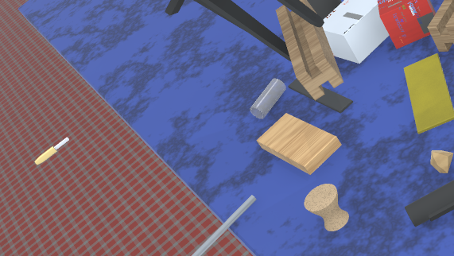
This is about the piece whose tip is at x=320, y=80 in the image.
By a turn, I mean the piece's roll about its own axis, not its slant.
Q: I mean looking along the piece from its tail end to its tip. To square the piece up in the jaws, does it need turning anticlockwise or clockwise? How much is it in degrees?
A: Clockwise, 26 degrees

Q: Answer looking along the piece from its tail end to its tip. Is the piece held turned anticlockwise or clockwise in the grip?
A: Anticlockwise

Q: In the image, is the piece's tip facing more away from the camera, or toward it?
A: Toward
